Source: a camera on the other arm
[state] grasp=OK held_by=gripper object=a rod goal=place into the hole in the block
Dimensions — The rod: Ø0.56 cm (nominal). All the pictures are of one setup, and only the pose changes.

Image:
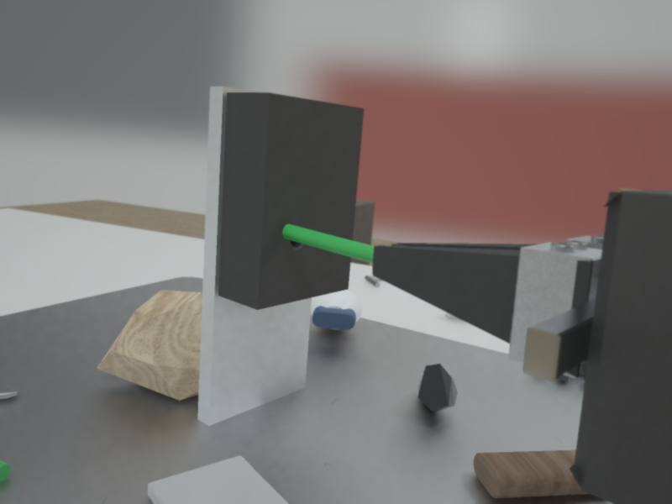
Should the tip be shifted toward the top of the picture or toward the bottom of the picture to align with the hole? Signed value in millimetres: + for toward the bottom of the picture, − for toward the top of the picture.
1.8

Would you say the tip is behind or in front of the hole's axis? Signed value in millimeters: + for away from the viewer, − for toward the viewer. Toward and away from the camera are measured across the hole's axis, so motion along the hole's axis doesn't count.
-8.7
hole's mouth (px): (298, 238)
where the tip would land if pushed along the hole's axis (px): (284, 230)
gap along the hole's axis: 1.9 mm

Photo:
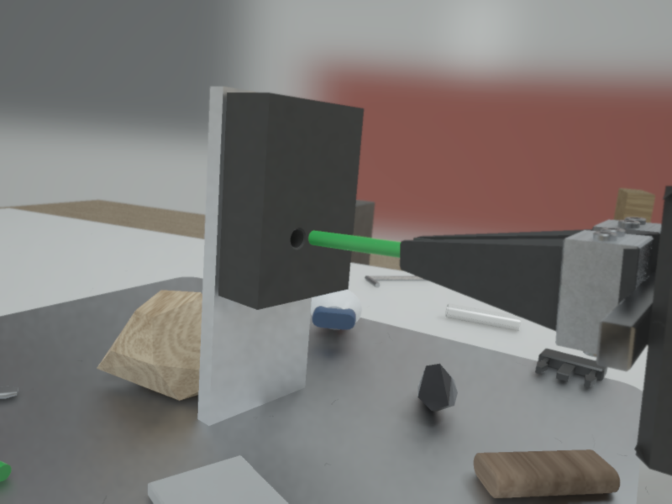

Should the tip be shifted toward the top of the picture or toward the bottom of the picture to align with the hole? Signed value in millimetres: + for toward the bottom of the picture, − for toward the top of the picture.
1.7

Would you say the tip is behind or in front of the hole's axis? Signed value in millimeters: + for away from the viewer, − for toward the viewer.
1.4
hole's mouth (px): (298, 238)
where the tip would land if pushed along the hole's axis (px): (301, 235)
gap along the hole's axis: 6.4 mm

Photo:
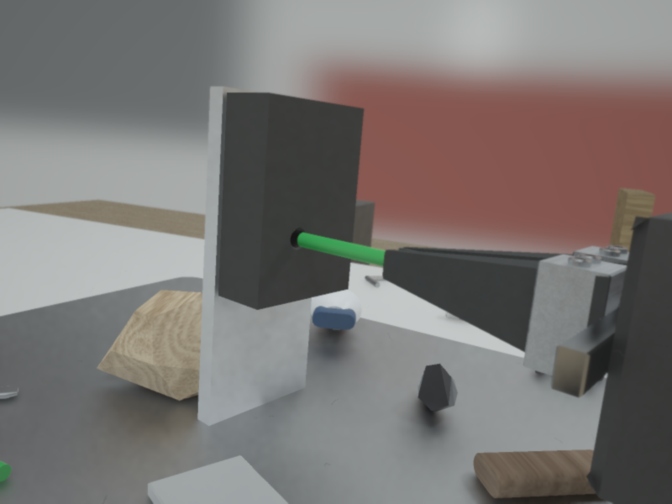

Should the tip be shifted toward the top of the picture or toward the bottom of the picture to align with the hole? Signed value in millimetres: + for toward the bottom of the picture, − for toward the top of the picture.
0.0

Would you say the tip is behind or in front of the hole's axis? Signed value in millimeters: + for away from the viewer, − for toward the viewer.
0.0
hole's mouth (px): (298, 238)
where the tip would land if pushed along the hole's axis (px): (298, 238)
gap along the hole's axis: 2.4 mm

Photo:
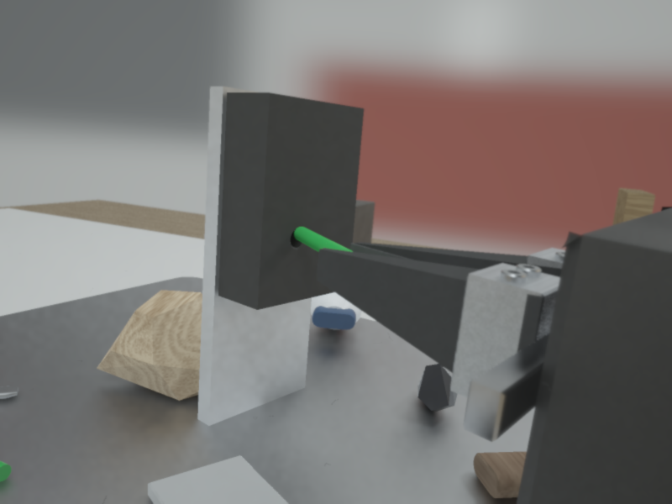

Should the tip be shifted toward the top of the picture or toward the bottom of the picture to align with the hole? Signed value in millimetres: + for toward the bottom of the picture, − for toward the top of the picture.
2.2

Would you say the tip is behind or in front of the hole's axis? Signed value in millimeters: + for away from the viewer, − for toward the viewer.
-0.5
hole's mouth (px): (298, 238)
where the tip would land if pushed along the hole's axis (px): (298, 233)
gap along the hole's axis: 1.4 mm

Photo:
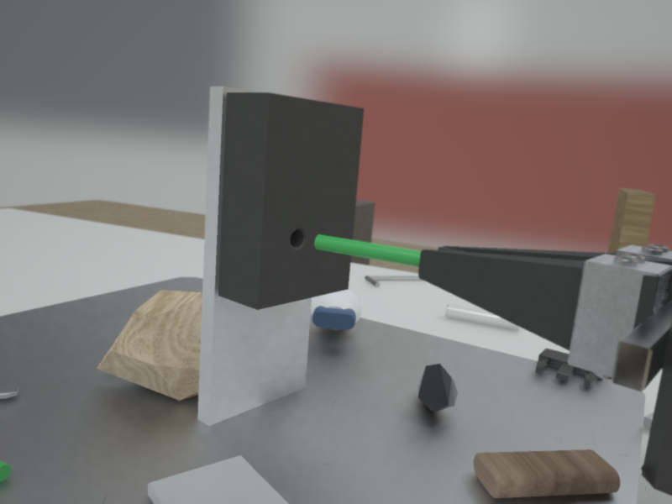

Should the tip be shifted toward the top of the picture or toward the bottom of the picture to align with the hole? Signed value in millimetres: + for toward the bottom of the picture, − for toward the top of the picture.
0.5

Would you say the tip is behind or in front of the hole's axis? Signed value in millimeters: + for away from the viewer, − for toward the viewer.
-1.3
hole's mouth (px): (298, 238)
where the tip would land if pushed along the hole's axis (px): (296, 236)
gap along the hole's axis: 11.6 mm

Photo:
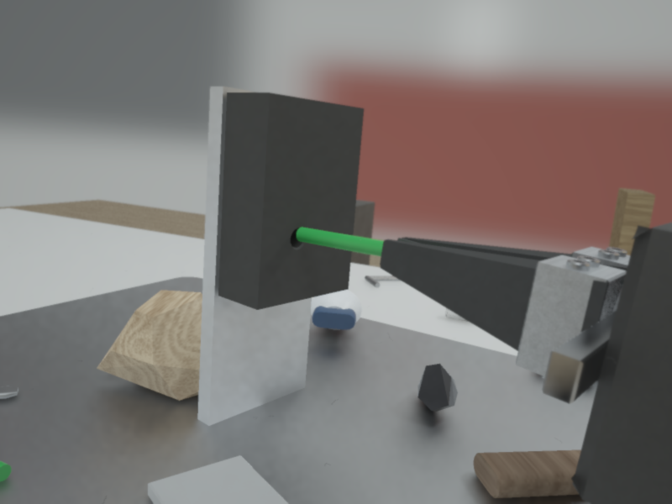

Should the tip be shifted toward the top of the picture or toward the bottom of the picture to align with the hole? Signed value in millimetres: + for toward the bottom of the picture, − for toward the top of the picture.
2.0

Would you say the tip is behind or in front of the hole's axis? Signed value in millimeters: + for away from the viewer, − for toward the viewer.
-0.4
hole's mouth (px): (298, 238)
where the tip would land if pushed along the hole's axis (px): (298, 233)
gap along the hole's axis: 1.5 mm

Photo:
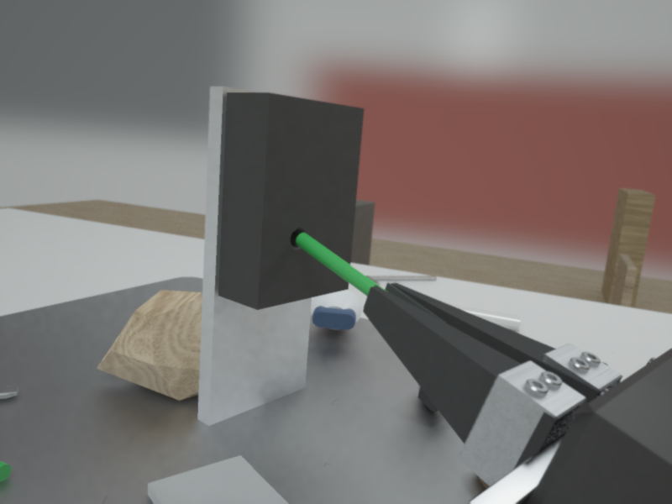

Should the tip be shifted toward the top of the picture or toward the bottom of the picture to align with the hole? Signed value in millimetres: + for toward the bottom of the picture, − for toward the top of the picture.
0.1

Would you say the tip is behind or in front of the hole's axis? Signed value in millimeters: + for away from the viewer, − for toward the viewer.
0.0
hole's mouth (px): (298, 238)
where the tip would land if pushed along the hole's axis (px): (298, 238)
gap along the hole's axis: 1.8 mm

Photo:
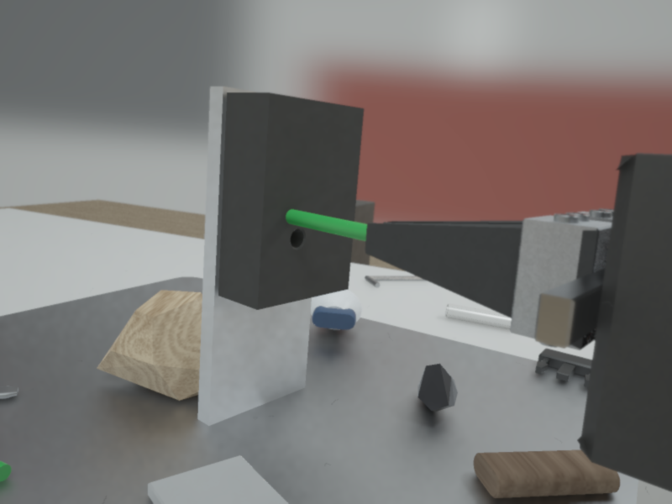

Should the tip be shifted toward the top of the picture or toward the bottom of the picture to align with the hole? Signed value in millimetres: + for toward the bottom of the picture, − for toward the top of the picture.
7.8

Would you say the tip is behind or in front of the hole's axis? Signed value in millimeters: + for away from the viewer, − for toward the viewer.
-7.4
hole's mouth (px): (298, 238)
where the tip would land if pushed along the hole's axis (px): (289, 216)
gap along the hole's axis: 1.0 mm
